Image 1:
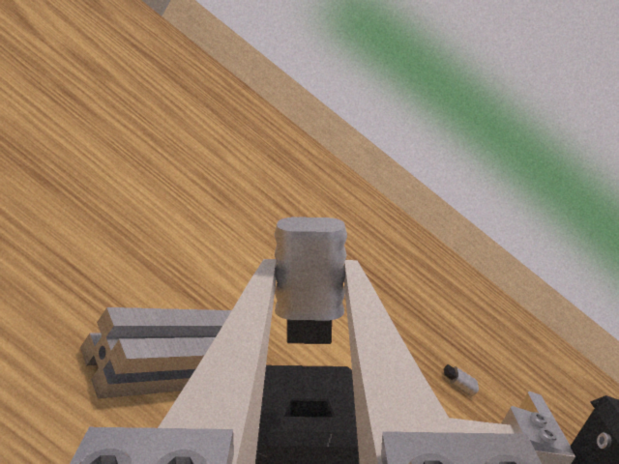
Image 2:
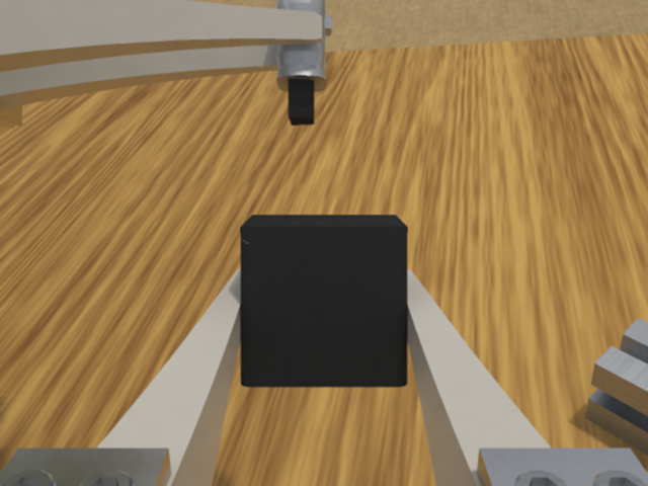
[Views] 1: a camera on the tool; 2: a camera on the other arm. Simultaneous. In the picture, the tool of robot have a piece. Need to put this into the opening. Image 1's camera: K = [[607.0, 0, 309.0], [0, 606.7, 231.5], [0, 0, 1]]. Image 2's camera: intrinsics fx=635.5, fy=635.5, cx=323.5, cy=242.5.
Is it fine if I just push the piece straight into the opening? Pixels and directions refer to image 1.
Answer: Yes. It's lined up and straight, so guide it straight in.
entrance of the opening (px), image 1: [308, 407]
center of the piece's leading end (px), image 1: [309, 338]
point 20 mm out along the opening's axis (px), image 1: [309, 340]
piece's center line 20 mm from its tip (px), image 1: [310, 265]
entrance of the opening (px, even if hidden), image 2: [301, 215]
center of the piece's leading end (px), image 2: [301, 121]
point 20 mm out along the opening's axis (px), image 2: [301, 124]
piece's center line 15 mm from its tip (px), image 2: [301, 52]
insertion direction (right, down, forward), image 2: [0.00, 1.00, 0.02]
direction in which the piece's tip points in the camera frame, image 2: [0.00, 1.00, 0.02]
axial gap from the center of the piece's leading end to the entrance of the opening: 20.6 mm
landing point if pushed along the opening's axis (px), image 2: [301, 215]
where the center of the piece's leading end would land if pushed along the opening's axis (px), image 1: [308, 407]
